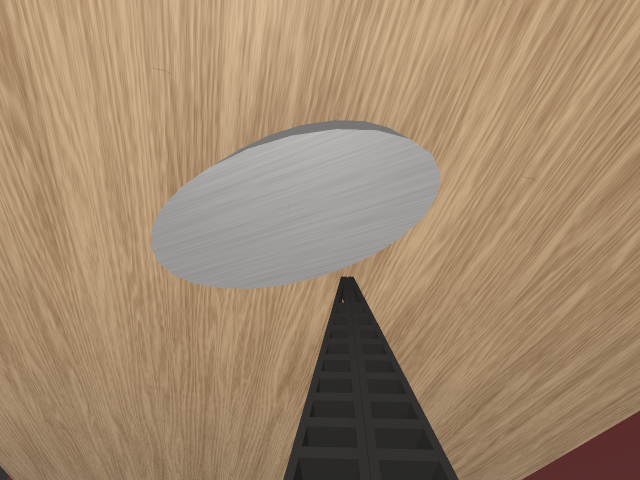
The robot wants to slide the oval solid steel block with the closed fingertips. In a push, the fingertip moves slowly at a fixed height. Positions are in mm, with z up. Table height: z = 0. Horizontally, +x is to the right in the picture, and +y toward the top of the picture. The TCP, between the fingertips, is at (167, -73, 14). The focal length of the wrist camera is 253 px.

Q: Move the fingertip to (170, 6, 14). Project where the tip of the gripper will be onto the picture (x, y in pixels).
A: (362, 143)

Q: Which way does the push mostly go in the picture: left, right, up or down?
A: up

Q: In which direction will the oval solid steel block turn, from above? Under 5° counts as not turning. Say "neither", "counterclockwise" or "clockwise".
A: counterclockwise
